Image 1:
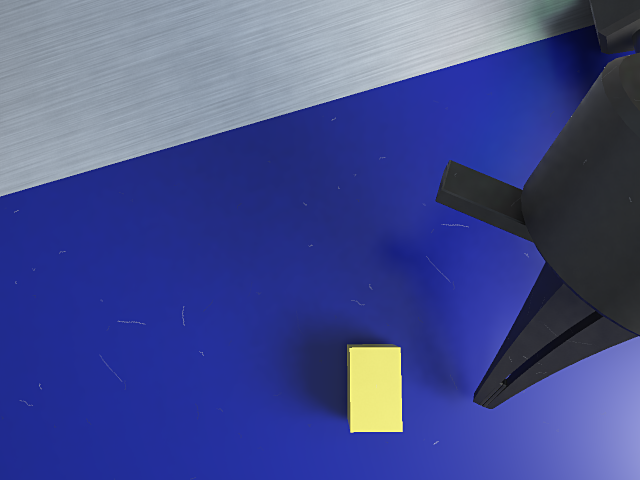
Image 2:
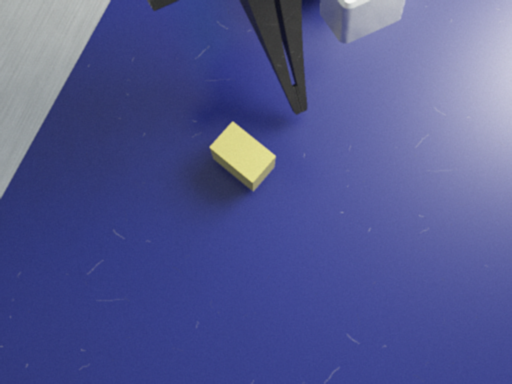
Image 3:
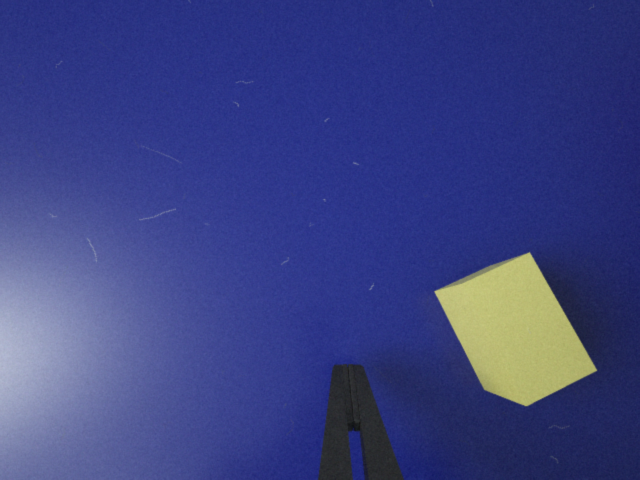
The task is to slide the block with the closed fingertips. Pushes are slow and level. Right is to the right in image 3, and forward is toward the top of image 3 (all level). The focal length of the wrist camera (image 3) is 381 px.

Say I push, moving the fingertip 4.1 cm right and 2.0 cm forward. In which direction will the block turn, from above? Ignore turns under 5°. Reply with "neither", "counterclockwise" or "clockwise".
clockwise

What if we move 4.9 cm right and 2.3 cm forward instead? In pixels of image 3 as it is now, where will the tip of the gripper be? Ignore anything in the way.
[492, 296]

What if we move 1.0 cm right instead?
[377, 369]

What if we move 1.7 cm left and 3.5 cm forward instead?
[294, 260]

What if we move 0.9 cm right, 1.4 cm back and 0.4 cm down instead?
[373, 412]

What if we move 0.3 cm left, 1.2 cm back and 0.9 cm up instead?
[339, 413]
